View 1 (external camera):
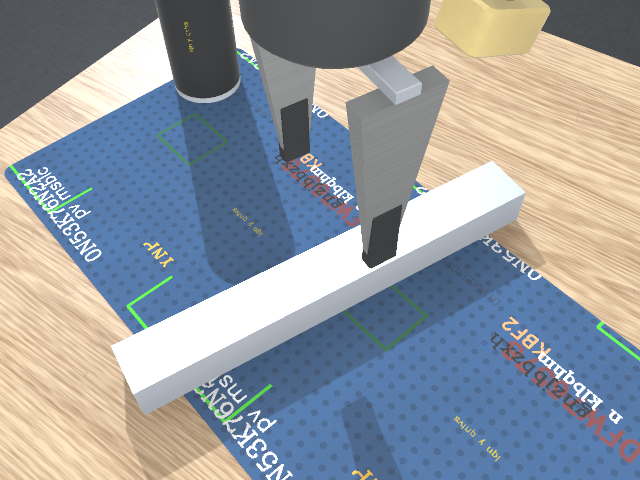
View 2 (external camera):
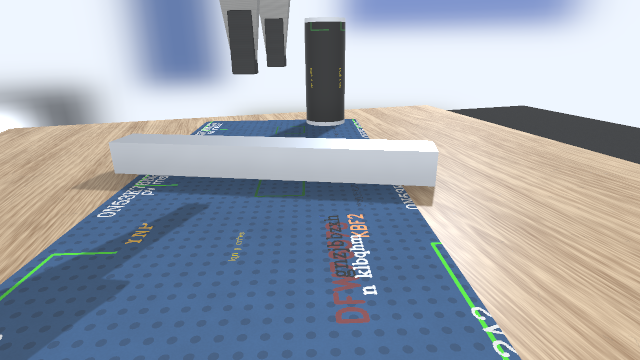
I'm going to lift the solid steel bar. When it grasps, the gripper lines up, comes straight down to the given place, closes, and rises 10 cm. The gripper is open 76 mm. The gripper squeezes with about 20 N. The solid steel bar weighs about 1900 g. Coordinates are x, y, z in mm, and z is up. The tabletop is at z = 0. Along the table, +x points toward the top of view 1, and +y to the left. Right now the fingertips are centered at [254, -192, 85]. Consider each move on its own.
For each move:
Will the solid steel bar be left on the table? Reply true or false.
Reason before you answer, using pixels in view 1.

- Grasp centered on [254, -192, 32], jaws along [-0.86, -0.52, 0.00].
Open fingertips: [302, 218] and [369, 307]
Their height above the table: 32 mm
Way in: clear.
Between the pads: nothing. They close 4 mm short of it.
Answer: true

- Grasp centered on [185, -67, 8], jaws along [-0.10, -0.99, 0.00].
Open fingertips: [47, 381] and [180, 393]
Their height above the table: 8 mm
Way in: a finger hits the solid steel bar at [178, 366].
Answer: true
